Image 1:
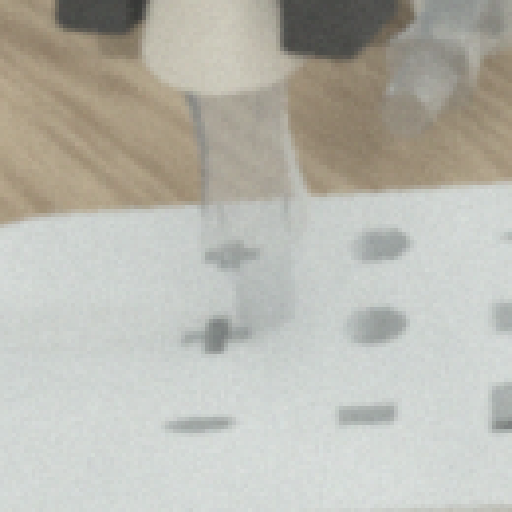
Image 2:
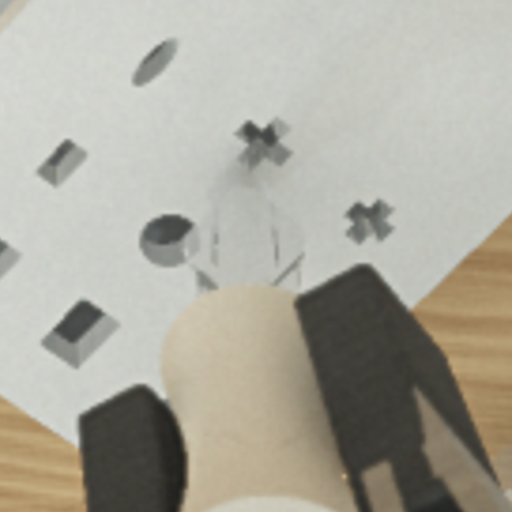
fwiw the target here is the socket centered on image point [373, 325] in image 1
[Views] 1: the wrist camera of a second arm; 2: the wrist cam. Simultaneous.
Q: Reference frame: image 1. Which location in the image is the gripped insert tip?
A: (266, 307)
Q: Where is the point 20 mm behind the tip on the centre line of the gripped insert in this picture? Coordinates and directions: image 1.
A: (246, 163)
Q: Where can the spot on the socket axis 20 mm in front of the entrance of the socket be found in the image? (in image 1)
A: (352, 163)
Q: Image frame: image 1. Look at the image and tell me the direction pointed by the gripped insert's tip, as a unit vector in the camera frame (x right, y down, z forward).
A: [0.11, 0.85, 0.52]
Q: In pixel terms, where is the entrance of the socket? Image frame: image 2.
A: (169, 240)
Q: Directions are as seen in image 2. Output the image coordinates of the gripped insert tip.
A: (239, 192)
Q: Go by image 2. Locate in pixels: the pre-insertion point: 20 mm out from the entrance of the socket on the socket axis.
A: (196, 348)
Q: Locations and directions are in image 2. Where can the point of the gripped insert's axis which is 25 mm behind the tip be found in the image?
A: (250, 307)
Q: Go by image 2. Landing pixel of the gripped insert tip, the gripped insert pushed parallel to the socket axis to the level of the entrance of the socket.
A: (235, 180)
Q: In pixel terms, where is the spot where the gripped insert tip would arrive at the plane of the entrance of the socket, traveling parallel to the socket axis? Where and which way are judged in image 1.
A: (269, 328)
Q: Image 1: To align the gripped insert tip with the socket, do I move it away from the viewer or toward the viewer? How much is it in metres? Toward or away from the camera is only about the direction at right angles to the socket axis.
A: 0.0021 m toward
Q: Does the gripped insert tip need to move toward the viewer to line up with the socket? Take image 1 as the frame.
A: Yes
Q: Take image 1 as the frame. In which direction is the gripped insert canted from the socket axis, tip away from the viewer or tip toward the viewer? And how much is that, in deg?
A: 10° away
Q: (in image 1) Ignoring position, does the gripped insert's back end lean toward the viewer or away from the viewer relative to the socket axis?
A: Toward
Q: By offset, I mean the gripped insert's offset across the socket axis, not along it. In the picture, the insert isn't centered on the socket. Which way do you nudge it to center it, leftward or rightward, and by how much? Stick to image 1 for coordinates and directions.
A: Rightward, 11.2 mm
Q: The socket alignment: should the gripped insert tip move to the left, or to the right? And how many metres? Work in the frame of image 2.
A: 0.0098 m left
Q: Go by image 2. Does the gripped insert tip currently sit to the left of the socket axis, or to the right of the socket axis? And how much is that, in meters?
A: 0.0098 m right
